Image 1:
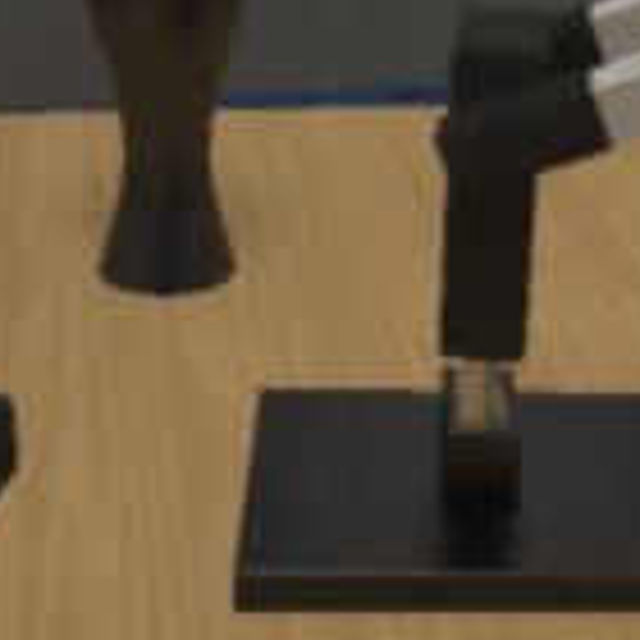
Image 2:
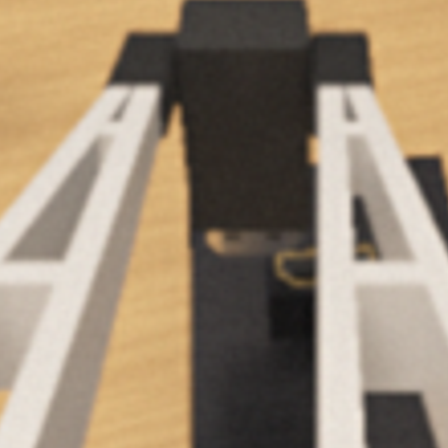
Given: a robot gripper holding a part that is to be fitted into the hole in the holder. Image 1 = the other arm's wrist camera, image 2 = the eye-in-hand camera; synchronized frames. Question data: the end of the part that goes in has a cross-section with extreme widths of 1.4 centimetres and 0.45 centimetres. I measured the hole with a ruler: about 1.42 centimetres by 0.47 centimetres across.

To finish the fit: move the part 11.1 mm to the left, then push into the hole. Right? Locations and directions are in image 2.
Not yet. That move goes the wrong way. Turn the part 5° anticlockwise, as seen from its top. Move the part 11.1 mm to the right. Then push it straight in.
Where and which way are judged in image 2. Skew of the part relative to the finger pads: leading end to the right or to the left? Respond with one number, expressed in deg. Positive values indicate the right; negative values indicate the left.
0
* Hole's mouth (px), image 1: [480, 400]
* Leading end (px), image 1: [480, 396]
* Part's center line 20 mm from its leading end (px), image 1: [489, 246]
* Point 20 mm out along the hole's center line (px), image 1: [488, 258]
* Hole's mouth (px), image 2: [326, 265]
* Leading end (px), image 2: [254, 241]
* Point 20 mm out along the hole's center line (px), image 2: [327, 184]
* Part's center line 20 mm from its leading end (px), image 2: [250, 157]
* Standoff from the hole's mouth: 6.6 mm
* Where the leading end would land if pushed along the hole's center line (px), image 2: [255, 267]
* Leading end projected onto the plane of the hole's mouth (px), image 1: [478, 443]
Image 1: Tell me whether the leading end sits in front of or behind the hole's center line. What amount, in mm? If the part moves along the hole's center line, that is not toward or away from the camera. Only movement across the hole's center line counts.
11.1 mm in front
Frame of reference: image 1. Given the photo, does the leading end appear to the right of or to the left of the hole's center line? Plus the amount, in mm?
0.0 mm
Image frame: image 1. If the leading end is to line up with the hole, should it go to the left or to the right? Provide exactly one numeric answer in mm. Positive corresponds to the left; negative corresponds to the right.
0.0
